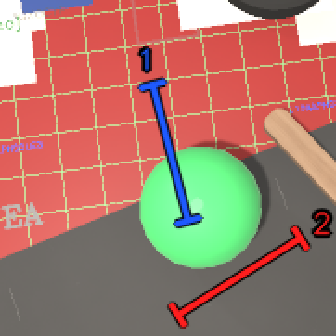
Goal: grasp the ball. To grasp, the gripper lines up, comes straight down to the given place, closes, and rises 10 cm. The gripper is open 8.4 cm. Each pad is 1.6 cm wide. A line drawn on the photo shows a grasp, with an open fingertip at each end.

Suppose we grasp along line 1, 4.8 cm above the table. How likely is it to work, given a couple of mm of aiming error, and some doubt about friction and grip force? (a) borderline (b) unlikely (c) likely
b
